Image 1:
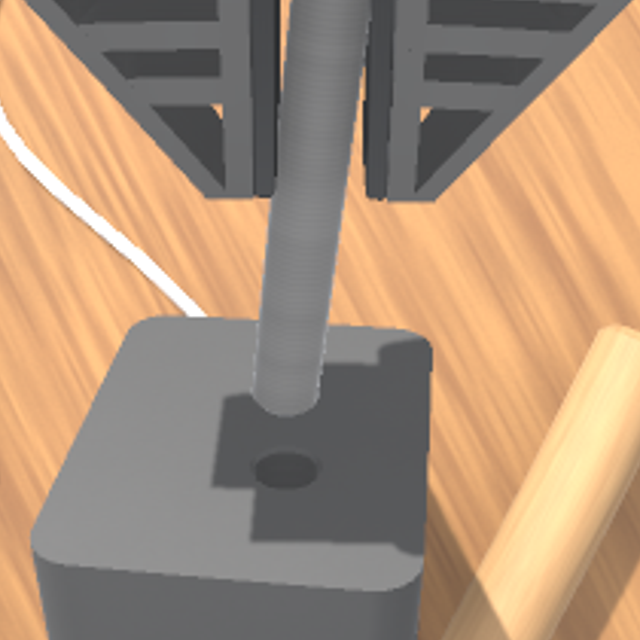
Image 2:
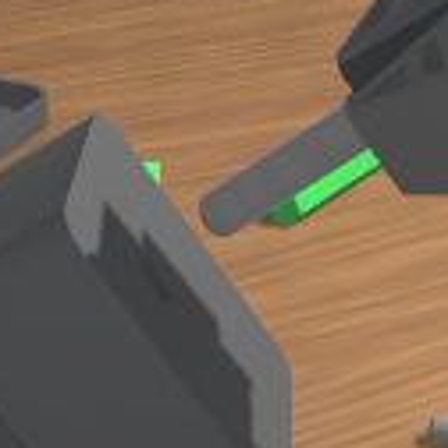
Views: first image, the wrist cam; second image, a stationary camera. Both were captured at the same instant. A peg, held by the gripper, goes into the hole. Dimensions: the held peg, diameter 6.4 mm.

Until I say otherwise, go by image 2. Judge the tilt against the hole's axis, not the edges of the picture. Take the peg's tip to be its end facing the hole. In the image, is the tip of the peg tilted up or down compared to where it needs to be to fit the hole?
down

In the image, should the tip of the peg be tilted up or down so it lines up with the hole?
up

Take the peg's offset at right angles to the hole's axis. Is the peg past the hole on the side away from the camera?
No

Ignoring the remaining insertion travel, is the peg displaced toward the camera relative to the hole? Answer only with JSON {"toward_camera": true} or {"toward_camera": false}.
{"toward_camera": true}

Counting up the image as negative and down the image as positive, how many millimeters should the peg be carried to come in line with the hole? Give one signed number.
+3.3 mm

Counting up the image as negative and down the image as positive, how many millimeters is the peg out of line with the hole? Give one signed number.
-3.3 mm

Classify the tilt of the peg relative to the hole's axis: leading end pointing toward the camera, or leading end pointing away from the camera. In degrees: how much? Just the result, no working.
7 degrees away

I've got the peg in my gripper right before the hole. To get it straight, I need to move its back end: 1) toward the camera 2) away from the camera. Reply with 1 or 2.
2
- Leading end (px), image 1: (283,402)
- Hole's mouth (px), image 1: (286,467)
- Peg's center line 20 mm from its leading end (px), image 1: (304,222)
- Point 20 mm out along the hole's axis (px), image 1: (286,298)
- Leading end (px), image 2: (209,220)
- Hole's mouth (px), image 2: (158,279)
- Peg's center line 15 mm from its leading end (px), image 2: (303,160)
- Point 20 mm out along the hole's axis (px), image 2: (288,204)
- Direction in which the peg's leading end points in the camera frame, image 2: [-0.78, 0.53, 0.34]
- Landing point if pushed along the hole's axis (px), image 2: (142,259)
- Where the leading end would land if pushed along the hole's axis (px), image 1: (284,487)

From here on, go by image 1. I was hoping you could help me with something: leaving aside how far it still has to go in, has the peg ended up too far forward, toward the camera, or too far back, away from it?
forward

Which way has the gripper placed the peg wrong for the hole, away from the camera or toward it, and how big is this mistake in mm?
Toward the camera, 3.6 mm.
